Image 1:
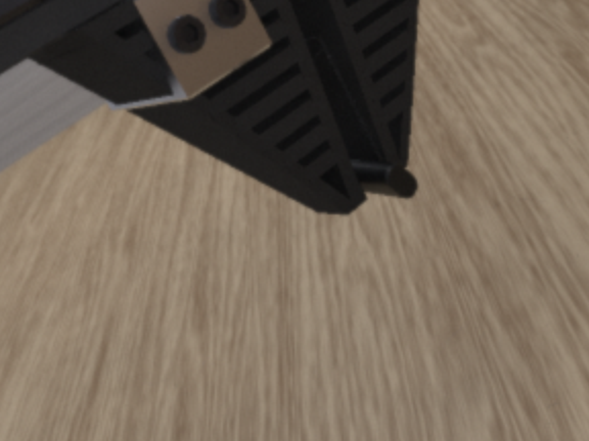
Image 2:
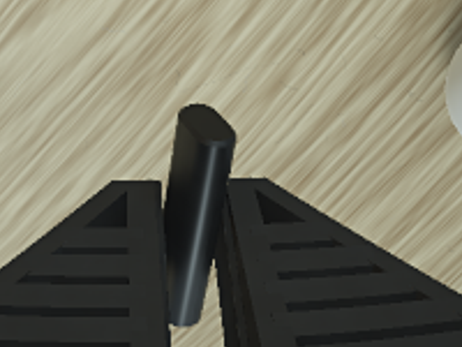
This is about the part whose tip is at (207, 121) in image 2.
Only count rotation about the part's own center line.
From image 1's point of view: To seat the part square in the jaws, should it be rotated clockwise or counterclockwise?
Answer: clockwise
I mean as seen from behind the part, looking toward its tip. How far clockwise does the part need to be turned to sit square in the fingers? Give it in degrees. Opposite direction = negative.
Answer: -25
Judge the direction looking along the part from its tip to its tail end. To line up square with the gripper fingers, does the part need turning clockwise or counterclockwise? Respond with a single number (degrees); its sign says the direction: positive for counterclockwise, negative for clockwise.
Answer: -25
